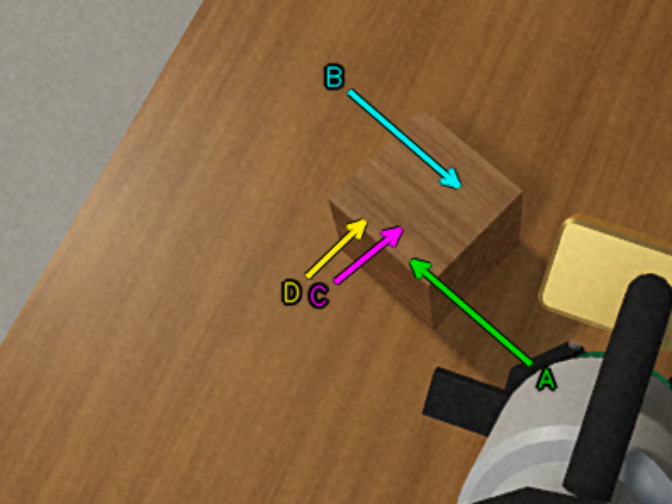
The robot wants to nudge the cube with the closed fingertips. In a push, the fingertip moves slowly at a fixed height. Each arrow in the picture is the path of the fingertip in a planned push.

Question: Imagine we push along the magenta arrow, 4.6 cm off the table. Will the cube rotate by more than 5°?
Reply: No.
